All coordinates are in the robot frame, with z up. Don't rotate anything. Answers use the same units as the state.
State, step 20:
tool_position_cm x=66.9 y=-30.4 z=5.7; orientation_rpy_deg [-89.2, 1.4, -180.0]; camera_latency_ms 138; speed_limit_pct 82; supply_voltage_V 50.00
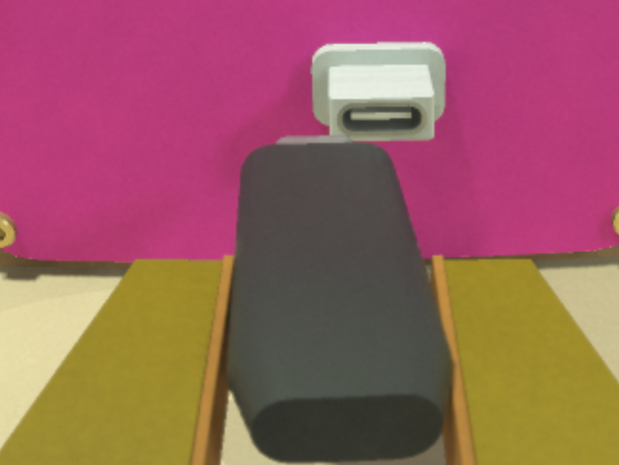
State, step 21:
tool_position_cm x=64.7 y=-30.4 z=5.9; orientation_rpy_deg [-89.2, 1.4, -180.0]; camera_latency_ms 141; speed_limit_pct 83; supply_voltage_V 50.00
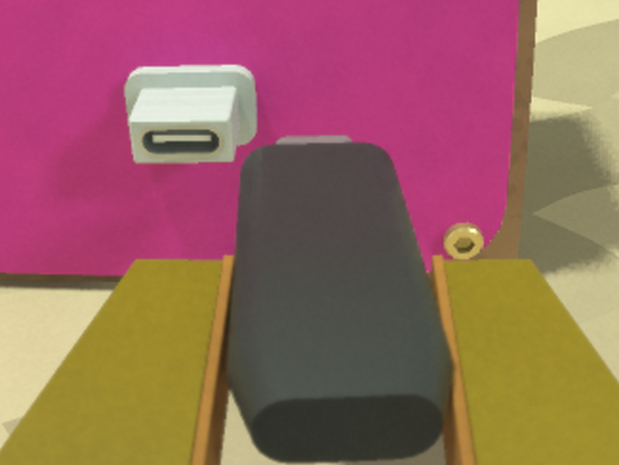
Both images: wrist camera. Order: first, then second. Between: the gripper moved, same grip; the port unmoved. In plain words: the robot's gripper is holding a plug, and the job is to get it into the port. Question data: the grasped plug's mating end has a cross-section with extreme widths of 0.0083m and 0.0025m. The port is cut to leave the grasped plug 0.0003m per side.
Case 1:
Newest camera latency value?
141 ms
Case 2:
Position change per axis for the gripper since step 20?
x=-2.2 y=0.0 z=0.2
